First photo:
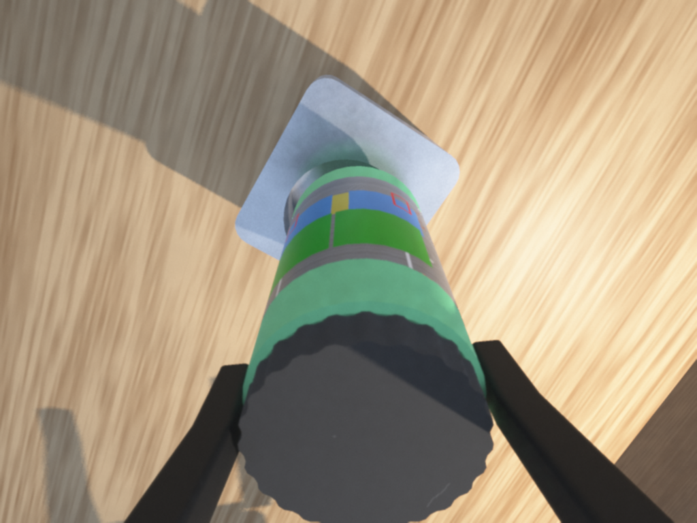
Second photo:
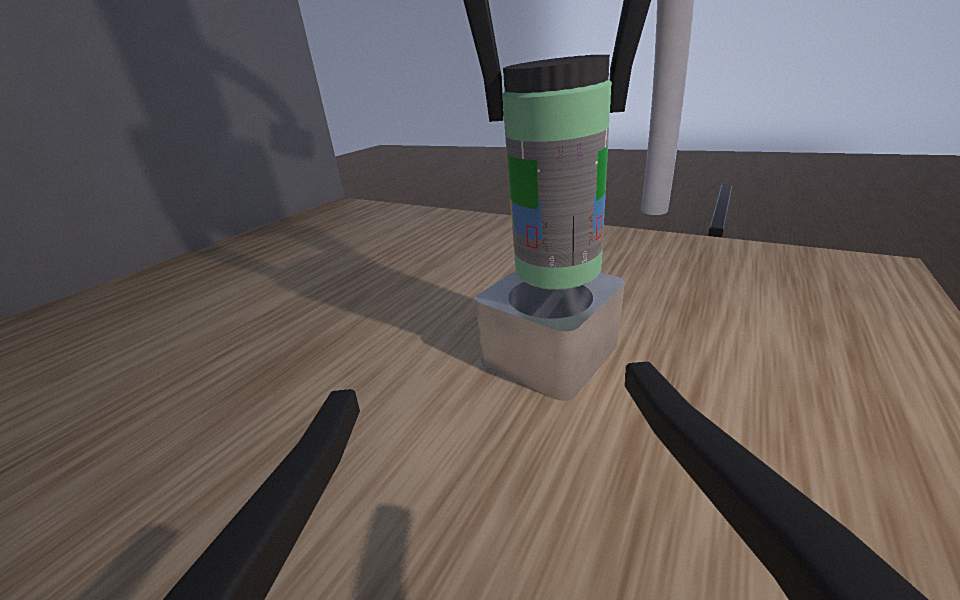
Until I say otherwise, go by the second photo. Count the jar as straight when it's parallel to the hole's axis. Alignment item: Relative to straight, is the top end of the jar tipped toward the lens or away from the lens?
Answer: The top end is tipped 4° toward the lens.
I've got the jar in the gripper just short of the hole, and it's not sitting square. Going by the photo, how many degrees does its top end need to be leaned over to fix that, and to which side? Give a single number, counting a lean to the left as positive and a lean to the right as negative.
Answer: -2°
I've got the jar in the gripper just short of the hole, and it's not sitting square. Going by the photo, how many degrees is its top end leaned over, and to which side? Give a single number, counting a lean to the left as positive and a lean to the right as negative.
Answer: 2°
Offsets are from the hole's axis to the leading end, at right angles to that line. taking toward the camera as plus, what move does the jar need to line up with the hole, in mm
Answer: +3 mm
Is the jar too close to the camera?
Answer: No.
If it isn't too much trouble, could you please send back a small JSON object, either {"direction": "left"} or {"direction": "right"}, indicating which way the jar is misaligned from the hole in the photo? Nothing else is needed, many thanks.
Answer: {"direction": "right"}
